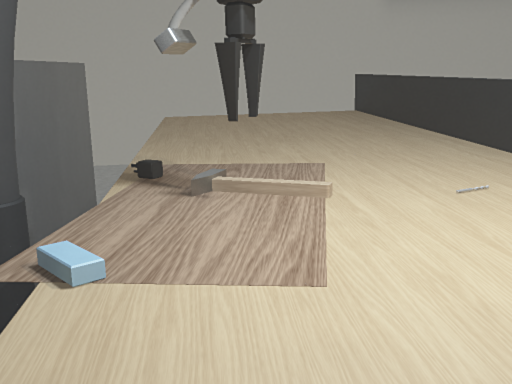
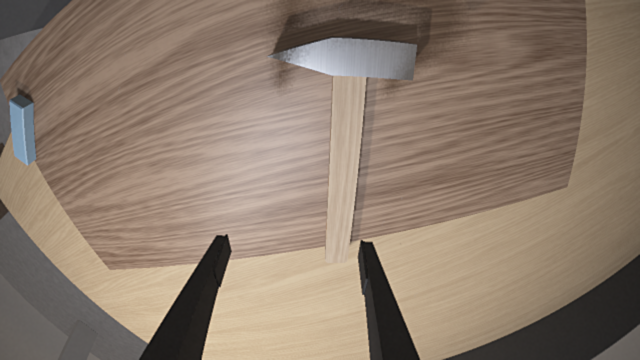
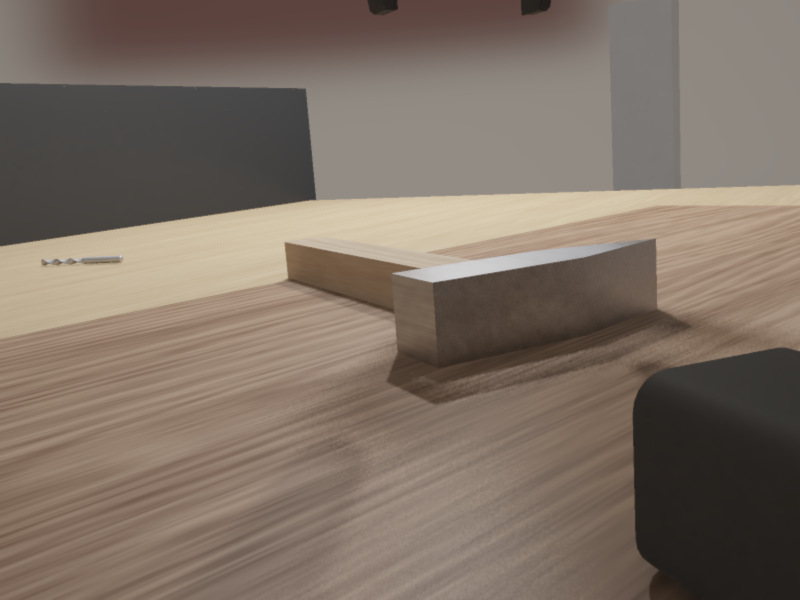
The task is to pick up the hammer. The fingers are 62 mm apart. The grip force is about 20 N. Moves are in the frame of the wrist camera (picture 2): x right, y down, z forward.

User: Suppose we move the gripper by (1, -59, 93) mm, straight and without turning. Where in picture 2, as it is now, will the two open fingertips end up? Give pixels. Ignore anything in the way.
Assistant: (266, 144) and (344, 146)

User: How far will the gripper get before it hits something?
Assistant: About 91 mm

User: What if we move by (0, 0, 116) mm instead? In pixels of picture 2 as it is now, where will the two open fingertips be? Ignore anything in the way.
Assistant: (270, 214) and (341, 216)

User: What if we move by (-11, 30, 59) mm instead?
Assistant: (242, 265) and (330, 269)

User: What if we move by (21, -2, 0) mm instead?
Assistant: (272, 240) and (401, 243)

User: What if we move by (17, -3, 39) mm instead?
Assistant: (276, 225) and (377, 228)
